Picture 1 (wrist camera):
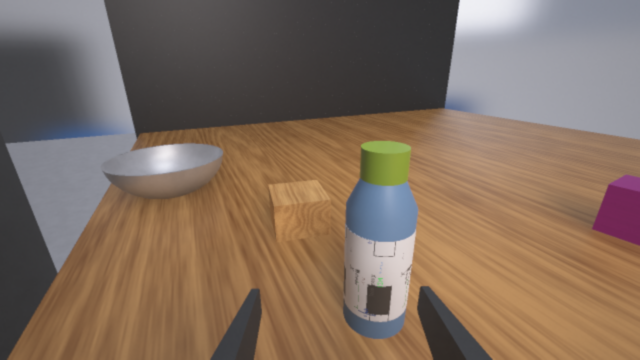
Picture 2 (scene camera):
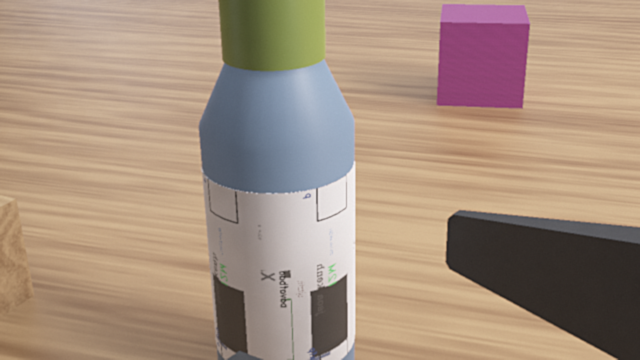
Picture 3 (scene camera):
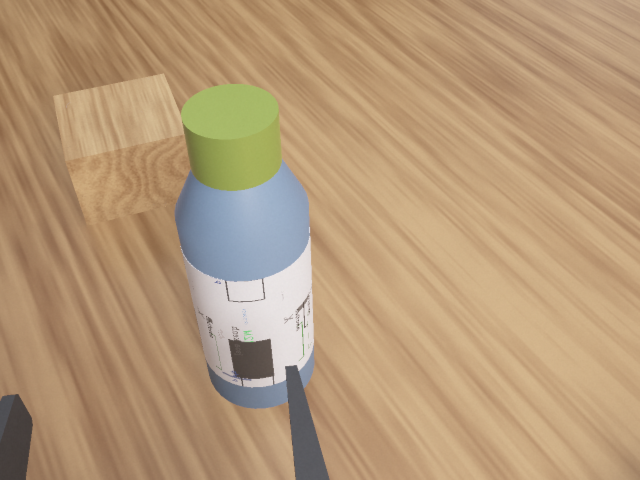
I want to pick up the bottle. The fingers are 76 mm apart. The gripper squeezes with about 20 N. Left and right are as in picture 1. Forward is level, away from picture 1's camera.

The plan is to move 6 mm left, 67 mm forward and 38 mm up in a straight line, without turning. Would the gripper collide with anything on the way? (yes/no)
yes
